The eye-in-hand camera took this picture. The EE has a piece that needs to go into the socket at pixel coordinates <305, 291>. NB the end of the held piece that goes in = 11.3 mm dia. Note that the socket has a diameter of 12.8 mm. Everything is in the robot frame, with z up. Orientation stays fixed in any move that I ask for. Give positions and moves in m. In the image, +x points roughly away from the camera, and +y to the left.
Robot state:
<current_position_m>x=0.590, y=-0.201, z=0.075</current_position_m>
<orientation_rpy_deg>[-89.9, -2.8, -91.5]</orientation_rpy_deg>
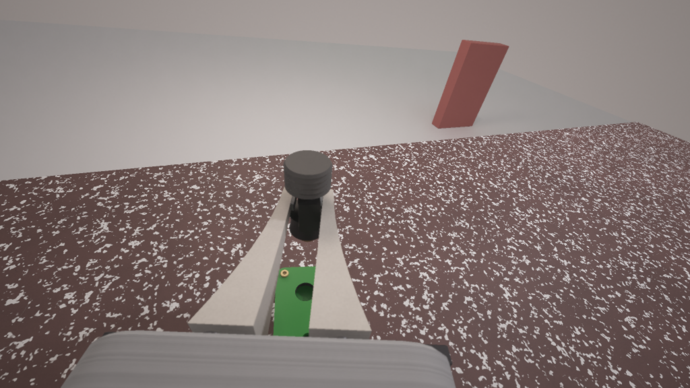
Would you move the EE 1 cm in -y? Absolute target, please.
x=0.590, y=-0.211, z=0.075

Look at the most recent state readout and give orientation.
[-89.9, -2.8, -91.5]
